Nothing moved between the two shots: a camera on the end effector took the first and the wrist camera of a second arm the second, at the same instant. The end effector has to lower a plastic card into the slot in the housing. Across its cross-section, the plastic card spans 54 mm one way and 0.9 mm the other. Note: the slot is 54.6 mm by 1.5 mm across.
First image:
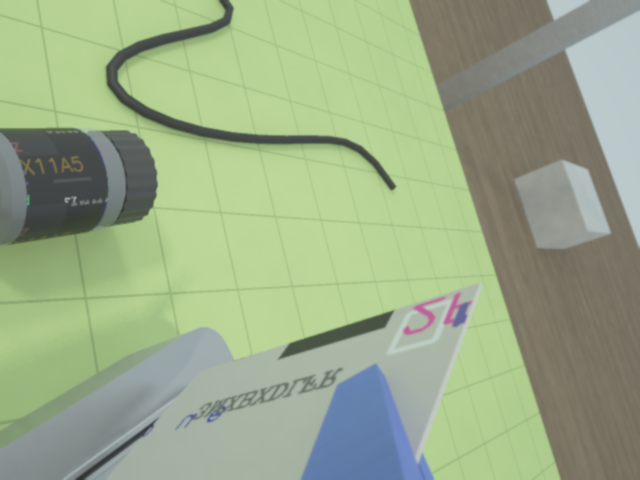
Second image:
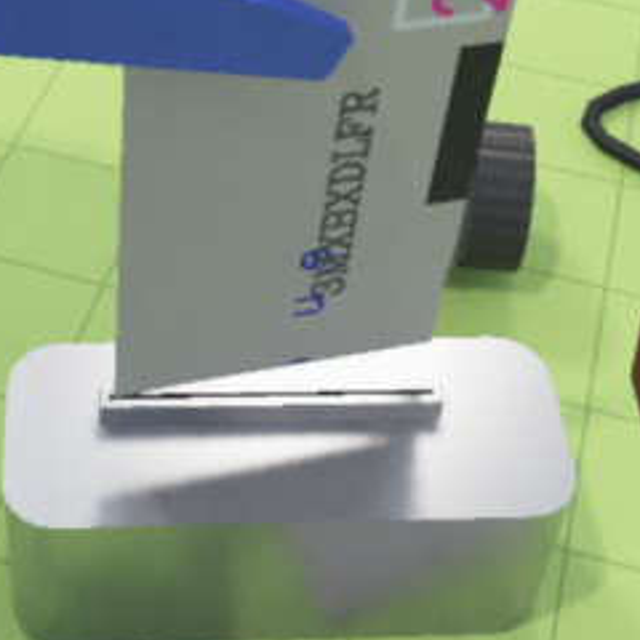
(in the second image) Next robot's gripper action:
Turn the plastic card 12 deg clockwise, as seen from its tail end. Then guide it straight in.
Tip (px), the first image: (138, 444)
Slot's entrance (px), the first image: (122, 447)
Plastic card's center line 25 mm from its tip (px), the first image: (205, 428)
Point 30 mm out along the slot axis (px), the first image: (197, 430)
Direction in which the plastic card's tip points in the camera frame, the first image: [-0.75, 0.32, 0.57]
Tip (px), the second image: (276, 368)
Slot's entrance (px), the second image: (272, 394)
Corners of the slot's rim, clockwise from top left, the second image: (113, 393), (428, 388), (429, 395), (113, 400)
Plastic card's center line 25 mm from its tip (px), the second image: (290, 265)
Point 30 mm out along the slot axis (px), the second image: (286, 272)
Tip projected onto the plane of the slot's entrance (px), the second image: (273, 394)
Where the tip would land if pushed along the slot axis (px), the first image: (122, 447)
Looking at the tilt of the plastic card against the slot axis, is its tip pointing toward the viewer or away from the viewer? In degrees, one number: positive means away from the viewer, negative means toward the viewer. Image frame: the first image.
-1
